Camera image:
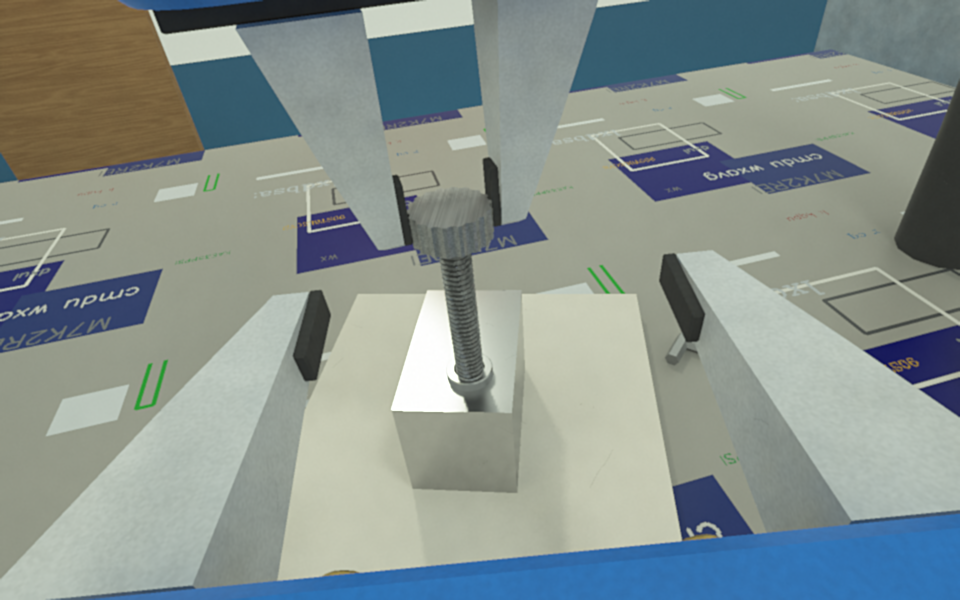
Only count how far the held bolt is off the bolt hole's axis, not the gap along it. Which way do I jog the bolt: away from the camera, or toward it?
away

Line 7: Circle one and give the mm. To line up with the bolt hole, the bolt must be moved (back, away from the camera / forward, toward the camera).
Back, away from the camera, 2.6 mm

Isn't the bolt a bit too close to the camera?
Yes
